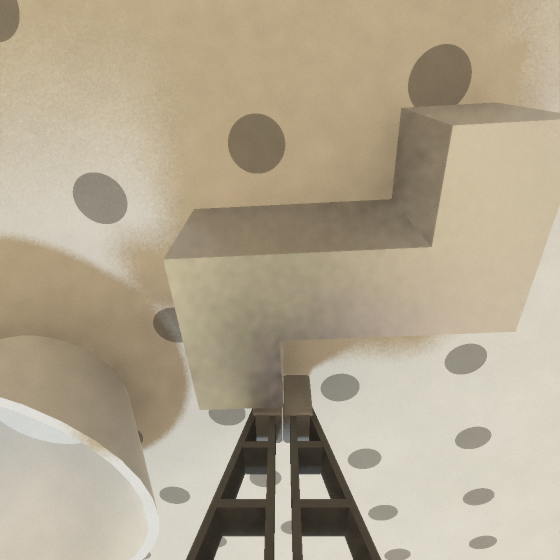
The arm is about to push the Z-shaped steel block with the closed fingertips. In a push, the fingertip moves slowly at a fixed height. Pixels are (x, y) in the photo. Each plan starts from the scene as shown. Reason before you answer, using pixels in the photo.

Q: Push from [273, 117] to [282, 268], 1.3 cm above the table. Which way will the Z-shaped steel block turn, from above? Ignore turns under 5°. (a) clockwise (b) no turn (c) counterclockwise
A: Center of mass: [339, 264]
Looking along the push, its line passes 1.6 cm right of the center of mass.
Pushing on the right turns it counterclockwise.
Answer: c

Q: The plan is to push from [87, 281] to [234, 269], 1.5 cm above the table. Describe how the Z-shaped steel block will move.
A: Center of mass: [339, 264]
The line of the push goes through the center of mass.
That leaves almost no lever to turn it.
Answer: It slides along with almost no turn.

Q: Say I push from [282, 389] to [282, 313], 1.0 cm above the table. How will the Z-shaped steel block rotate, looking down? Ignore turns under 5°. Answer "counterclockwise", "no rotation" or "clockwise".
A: Center of mass: [339, 264]
Looking along the push, its line passes 1.6 cm left of the center of mass.
Pushing on the left turns it clockwise.
Answer: clockwise

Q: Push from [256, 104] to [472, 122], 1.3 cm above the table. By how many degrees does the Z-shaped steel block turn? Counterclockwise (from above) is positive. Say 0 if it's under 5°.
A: Center of mass: [339, 264]
Looking along the push, its line passes 3.8 cm left of the center of mass.
Pushing on the left turns it clockwise.
Answer: -22
